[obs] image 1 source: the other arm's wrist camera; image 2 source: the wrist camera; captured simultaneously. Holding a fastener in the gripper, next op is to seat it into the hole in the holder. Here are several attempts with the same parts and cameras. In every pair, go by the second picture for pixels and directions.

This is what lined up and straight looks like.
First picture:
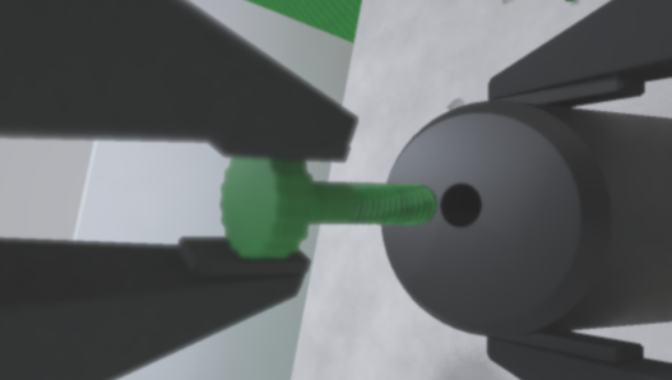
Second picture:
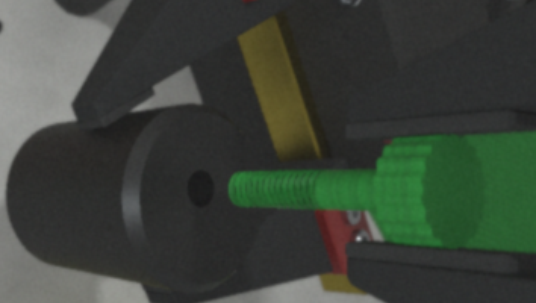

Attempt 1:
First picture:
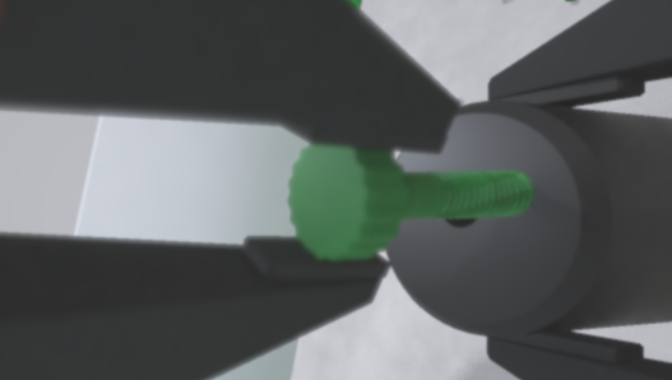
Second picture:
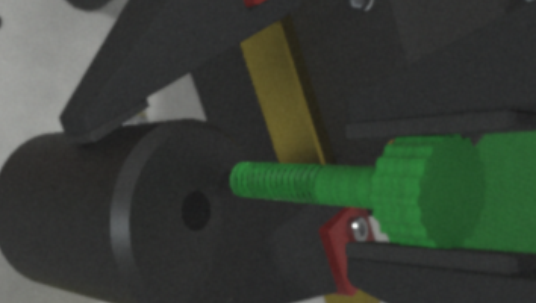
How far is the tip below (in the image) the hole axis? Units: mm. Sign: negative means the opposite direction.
-5.6
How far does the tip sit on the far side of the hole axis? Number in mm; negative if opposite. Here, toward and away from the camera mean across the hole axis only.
7.5
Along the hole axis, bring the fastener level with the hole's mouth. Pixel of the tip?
(229, 179)
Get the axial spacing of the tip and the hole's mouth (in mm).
2.3 mm

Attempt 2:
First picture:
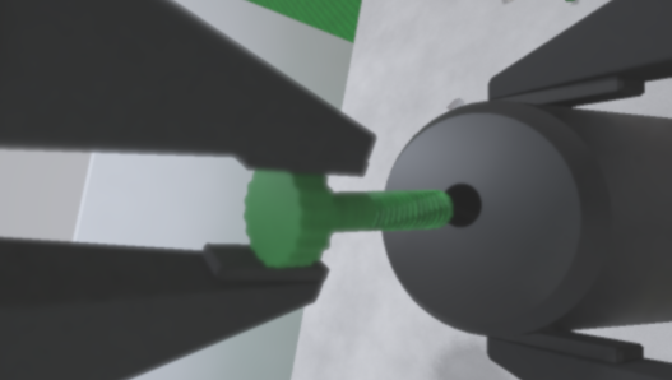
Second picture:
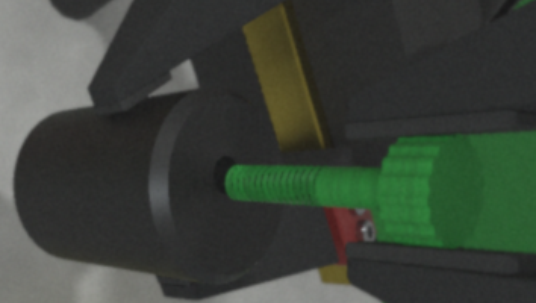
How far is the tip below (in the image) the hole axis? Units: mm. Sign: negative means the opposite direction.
1.3
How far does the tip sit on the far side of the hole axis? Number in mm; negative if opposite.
-1.3
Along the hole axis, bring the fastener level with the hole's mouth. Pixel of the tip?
(221, 182)
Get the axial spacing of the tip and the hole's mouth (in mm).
2.5 mm

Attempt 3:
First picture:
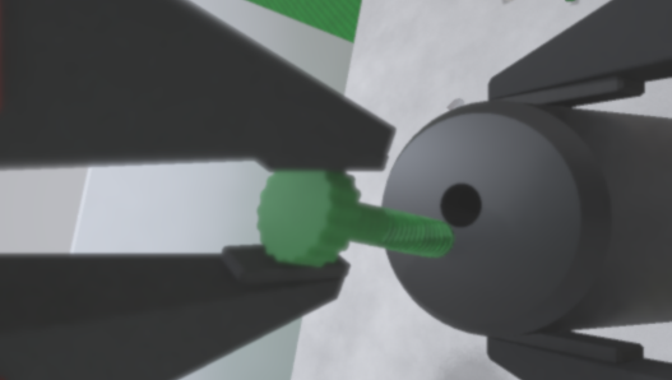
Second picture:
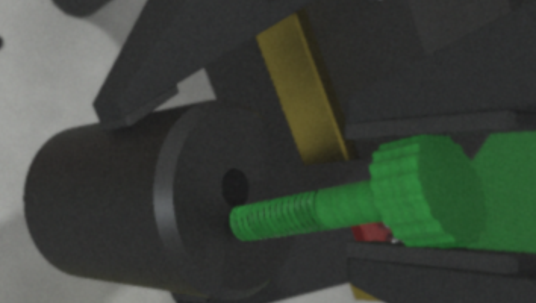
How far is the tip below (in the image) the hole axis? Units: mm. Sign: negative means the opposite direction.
6.0
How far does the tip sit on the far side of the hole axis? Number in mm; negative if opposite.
-0.3
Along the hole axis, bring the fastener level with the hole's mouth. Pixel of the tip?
(235, 223)
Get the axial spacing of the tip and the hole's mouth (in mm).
1.0 mm

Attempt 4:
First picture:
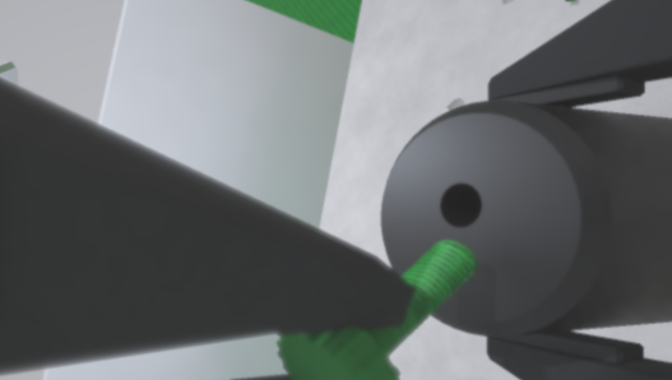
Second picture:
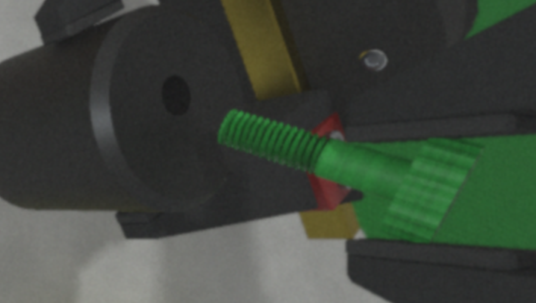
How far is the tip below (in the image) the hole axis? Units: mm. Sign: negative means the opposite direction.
6.2
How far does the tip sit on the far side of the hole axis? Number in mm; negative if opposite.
5.0
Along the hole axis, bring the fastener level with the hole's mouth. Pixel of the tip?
(202, 129)
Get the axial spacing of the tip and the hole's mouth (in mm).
4.3 mm
